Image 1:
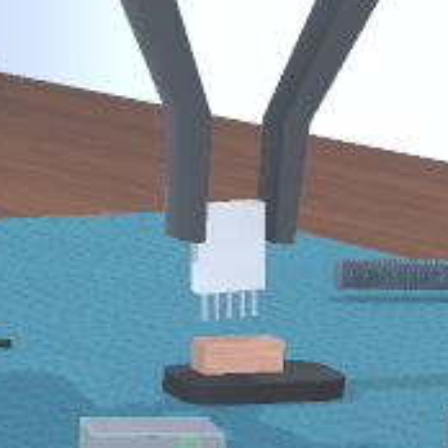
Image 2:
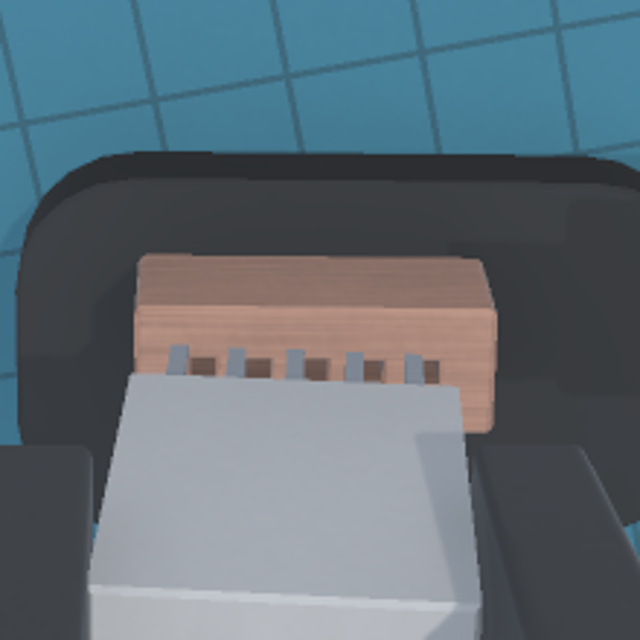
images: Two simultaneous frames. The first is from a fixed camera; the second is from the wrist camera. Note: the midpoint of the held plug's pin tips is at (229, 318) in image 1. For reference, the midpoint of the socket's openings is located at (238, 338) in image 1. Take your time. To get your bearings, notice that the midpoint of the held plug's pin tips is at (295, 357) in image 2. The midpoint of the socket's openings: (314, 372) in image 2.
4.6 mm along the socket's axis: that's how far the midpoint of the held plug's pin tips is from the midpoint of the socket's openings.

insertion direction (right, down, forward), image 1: [-0.05, 0.93, 0.37]
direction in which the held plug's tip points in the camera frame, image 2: [0.09, -0.27, 0.96]
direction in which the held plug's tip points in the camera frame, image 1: [0.01, 0.92, 0.39]
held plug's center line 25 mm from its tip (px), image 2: (283, 590)
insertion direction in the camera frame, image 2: [0.03, -0.27, 0.96]
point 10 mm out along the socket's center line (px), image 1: (240, 299)
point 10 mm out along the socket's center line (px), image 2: (322, 452)

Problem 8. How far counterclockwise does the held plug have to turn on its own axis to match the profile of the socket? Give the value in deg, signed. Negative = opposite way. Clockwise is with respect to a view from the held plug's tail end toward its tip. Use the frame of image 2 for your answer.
0
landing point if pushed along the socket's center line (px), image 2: (293, 323)

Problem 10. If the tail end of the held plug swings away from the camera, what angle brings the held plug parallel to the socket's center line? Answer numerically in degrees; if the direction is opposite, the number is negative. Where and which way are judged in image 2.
1
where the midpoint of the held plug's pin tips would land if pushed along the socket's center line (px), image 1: (228, 336)
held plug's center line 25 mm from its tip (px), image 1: (228, 219)
